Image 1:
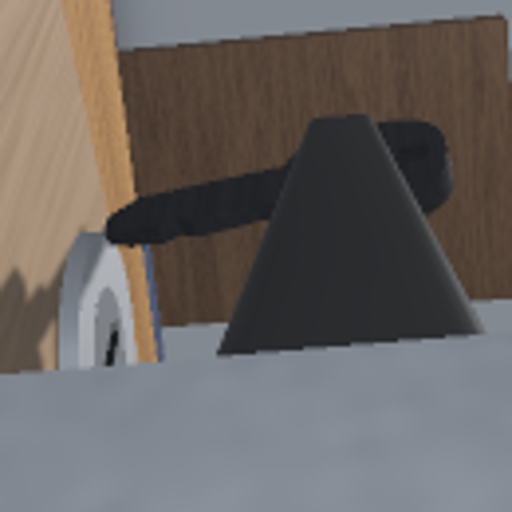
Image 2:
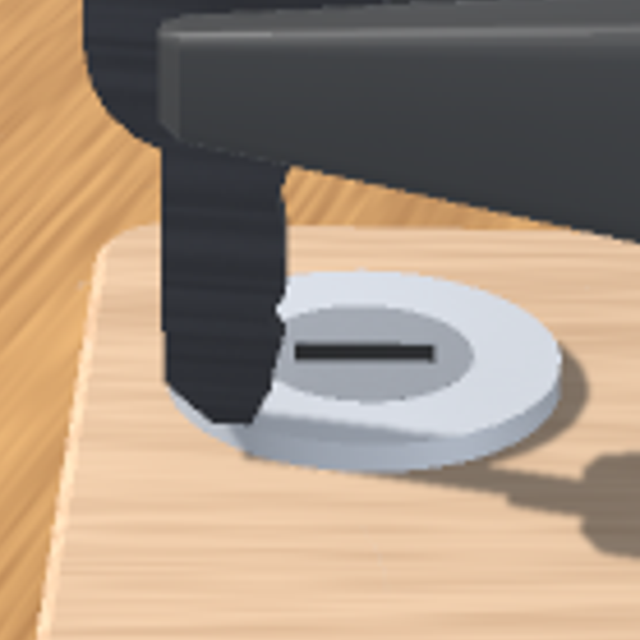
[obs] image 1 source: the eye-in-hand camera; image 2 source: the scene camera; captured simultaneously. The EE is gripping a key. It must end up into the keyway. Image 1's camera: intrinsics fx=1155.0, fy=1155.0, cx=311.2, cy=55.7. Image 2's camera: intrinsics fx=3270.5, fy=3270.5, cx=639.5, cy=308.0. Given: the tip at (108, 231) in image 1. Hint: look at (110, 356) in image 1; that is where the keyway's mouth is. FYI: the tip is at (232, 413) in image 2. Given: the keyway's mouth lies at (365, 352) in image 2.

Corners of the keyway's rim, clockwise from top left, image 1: (114, 316), (118, 336), (106, 397), (101, 377)
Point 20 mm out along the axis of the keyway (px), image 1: (292, 340)
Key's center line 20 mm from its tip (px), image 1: (281, 194)
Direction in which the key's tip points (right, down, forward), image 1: [-0.97, 0.22, 0.11]
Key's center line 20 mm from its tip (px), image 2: (235, 155)
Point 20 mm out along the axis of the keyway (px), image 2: (373, 83)
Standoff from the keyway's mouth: 0.3 mm
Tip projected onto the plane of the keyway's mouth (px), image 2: (232, 418)
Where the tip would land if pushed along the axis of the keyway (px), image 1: (105, 232)
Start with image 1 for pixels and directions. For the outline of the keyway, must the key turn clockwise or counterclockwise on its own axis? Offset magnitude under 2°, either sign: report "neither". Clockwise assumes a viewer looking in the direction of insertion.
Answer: Counterclockwise
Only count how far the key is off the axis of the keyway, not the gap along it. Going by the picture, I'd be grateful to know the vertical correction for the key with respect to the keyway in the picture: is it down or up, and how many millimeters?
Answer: Down, 13.4 mm
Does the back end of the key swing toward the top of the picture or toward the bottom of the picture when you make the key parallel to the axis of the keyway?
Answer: Down
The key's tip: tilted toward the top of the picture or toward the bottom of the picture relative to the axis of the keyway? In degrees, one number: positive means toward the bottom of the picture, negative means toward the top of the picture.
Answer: 7
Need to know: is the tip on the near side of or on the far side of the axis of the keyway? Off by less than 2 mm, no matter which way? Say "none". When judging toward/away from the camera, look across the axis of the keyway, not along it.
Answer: none
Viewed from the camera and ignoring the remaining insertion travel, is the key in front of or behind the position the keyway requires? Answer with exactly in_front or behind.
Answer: behind
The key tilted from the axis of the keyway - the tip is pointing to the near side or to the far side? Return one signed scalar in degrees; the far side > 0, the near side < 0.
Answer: 6
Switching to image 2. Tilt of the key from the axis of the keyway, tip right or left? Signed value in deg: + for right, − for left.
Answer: 0
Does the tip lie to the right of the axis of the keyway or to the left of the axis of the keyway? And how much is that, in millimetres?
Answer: 8.8 mm left
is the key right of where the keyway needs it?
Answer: no
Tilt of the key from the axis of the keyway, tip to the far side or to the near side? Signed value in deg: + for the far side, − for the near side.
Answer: 9
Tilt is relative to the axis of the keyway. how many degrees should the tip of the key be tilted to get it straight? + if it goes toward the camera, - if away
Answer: +9°
